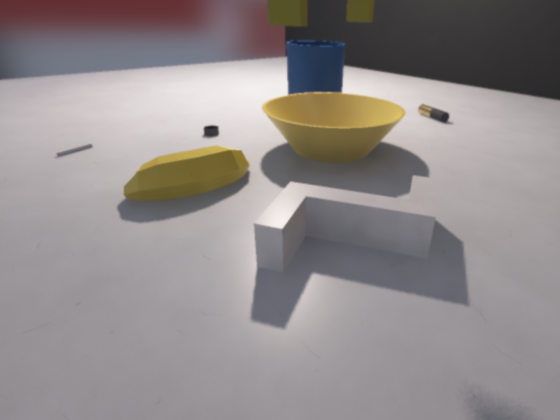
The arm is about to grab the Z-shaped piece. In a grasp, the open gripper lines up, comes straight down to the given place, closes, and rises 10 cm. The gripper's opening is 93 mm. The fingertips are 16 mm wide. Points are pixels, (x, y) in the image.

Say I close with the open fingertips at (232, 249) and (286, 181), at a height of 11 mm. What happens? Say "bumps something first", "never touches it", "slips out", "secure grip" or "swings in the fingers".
never touches it
